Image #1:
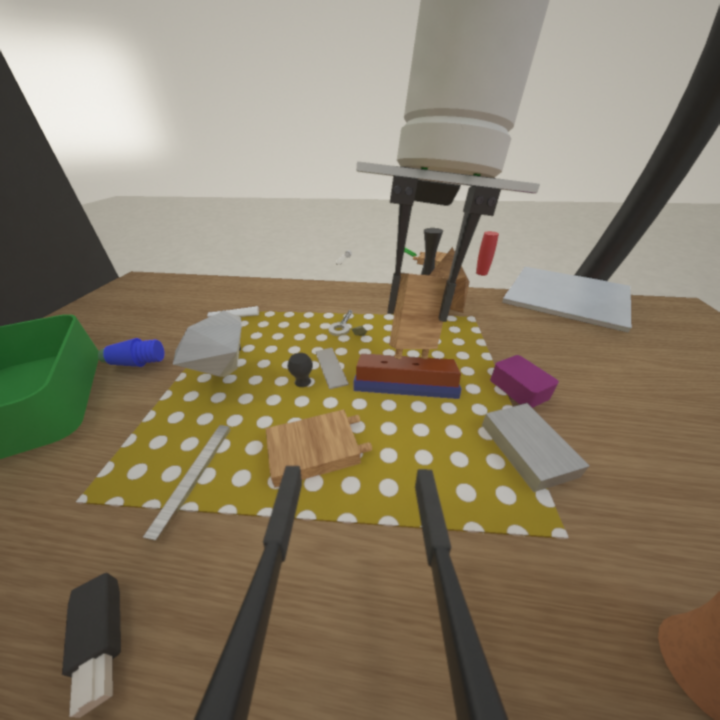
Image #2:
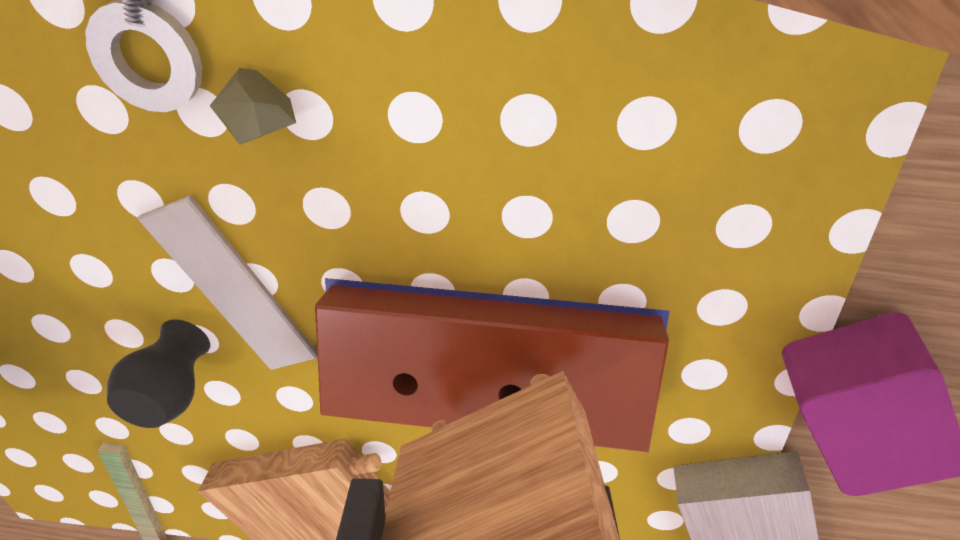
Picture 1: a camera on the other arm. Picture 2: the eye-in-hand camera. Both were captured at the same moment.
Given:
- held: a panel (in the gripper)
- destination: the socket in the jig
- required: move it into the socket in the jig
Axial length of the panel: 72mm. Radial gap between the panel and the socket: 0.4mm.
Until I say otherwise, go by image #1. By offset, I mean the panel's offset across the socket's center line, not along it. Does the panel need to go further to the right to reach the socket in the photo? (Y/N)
N
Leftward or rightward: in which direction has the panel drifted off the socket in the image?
Rightward
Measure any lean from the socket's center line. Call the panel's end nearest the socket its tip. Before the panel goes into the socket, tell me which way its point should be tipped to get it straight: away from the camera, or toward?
Away
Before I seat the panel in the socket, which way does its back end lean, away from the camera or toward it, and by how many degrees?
Away from the camera, by 4.1 degrees.
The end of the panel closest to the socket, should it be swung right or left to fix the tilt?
It should be swung right.
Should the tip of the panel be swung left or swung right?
It should be swung right.
